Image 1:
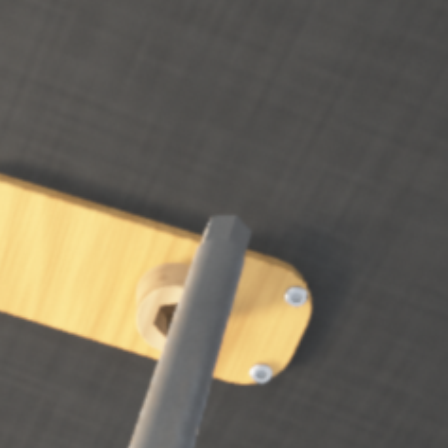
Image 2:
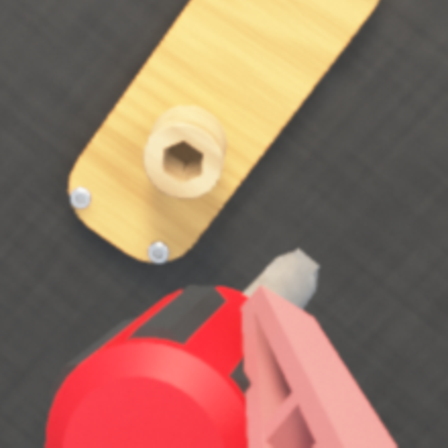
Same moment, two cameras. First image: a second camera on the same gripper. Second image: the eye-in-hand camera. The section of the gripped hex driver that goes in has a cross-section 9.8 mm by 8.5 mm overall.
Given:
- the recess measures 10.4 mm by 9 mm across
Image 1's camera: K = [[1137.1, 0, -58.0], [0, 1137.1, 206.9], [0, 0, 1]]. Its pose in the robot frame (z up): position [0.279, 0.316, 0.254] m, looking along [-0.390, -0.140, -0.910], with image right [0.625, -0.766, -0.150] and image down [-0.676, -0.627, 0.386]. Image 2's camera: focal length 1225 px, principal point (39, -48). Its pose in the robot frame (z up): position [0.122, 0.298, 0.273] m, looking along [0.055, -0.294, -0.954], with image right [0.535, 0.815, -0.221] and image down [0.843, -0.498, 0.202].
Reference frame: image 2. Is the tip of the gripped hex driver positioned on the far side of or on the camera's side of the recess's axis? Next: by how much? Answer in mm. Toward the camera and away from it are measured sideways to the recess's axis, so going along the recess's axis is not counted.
13.5 mm to the far side
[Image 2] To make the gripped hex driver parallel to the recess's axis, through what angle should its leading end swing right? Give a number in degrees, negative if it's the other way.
-8.9
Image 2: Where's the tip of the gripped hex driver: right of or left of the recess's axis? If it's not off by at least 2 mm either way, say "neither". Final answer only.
Right
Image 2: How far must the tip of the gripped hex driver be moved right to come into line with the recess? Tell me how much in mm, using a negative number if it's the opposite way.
-27.5
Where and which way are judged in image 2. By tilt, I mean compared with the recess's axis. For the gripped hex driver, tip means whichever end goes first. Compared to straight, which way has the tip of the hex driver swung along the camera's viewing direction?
Away from the camera
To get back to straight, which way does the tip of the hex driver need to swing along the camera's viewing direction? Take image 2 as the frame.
Toward the camera
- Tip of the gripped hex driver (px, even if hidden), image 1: (228, 231)
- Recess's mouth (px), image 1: (174, 320)
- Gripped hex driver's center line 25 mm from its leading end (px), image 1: (205, 303)
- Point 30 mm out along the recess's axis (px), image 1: (180, 390)
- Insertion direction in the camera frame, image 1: [0.15, -0.39, 0.91]
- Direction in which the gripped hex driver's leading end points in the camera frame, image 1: [0.36, -0.54, 0.76]
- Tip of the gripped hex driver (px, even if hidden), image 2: (296, 272)
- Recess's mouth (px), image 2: (182, 162)
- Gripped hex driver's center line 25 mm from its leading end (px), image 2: (279, 295)
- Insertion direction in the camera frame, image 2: [0.22, -0.20, 0.95]
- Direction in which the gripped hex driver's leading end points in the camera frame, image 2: [0.33, 0.08, 0.94]
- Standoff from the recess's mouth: 14.4 mm
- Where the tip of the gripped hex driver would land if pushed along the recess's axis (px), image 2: (298, 243)
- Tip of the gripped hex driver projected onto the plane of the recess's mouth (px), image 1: (223, 204)
